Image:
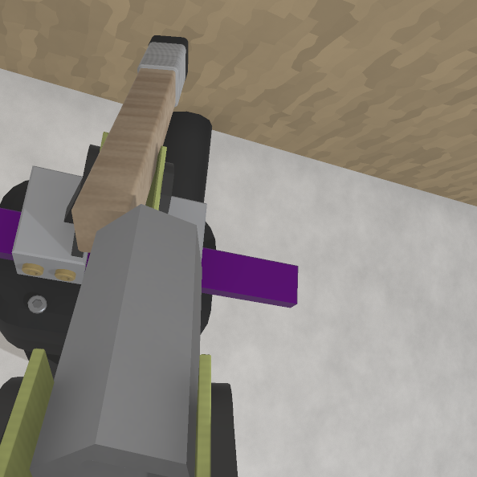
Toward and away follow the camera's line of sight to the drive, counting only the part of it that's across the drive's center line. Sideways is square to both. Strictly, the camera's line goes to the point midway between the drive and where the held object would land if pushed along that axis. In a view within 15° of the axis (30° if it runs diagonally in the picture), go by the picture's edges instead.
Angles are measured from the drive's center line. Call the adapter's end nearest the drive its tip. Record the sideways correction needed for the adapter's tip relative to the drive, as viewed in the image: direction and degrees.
Right, 3.6°
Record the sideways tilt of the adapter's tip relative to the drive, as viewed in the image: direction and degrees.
Left, 3.6°
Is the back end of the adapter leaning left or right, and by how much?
Right, 3.6°
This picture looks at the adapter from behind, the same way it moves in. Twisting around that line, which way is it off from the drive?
Clockwise.
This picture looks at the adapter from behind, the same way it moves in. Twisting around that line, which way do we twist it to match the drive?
Counterclockwise.
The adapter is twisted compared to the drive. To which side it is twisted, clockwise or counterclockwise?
Clockwise
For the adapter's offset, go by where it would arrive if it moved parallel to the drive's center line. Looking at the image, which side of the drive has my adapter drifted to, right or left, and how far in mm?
Right, 8.8 mm
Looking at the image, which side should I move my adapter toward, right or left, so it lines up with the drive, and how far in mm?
Left, 8.8 mm
